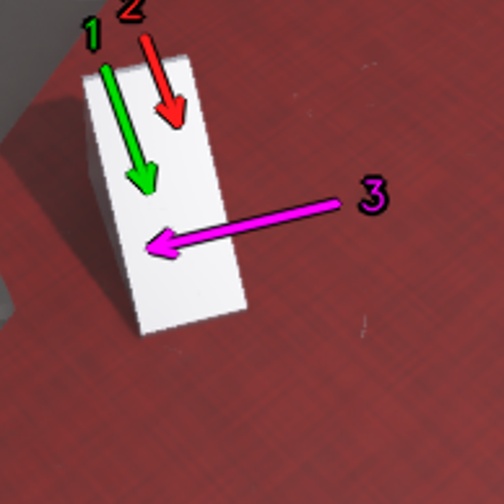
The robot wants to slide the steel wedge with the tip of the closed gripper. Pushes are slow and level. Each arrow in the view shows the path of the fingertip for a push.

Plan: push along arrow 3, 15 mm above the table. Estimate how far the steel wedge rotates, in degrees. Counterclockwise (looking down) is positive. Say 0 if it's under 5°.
-46
